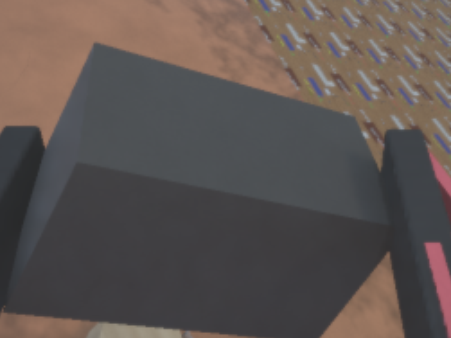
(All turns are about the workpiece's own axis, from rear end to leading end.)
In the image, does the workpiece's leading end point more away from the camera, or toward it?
Away

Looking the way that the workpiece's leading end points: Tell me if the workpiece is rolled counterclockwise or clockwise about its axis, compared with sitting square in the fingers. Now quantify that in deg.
28 degrees clockwise
